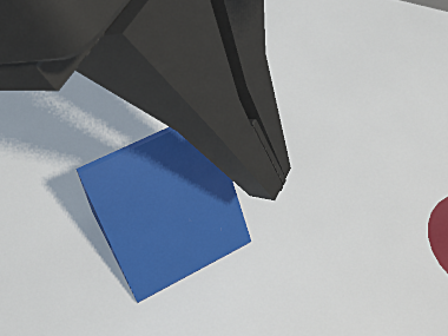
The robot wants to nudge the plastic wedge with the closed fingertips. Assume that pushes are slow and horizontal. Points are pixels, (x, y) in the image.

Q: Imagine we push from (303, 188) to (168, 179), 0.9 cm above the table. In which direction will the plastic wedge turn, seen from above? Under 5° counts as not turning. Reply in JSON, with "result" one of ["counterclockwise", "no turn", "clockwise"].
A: {"result": "counterclockwise"}
